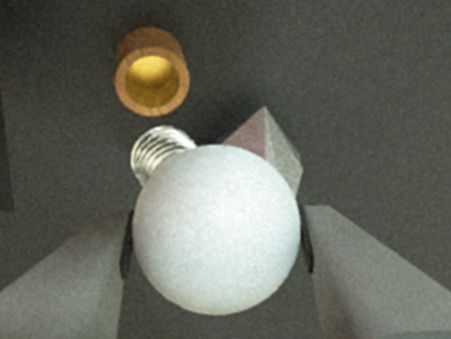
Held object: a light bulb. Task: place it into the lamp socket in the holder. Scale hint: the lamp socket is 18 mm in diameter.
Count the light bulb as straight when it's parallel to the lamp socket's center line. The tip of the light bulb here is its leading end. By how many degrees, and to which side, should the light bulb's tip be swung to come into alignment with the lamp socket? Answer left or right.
15 degrees, right

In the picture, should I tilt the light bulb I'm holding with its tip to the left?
No

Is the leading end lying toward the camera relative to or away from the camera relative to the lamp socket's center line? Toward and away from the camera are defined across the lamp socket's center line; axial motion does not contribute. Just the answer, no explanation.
away

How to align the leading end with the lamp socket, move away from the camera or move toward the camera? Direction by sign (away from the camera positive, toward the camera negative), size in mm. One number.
-2

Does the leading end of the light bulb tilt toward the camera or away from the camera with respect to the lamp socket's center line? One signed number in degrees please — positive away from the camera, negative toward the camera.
1

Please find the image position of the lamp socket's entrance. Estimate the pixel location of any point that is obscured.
(152, 82)

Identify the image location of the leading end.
(160, 154)

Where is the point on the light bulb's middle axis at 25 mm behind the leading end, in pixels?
(194, 199)

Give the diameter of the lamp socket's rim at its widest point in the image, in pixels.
55 px

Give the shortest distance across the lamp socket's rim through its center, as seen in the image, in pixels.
51 px

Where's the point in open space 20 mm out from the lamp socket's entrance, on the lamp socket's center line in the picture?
(155, 107)

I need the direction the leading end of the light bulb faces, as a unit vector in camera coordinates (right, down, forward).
[-0.39, -0.41, 0.82]

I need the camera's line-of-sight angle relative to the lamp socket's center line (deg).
21°

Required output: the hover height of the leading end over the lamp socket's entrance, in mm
46 mm

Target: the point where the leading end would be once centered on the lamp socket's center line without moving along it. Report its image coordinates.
(159, 147)

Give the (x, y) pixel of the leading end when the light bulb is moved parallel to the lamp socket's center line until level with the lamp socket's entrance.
(152, 88)

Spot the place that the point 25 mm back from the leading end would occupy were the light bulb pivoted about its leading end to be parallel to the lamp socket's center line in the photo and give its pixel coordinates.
(166, 206)
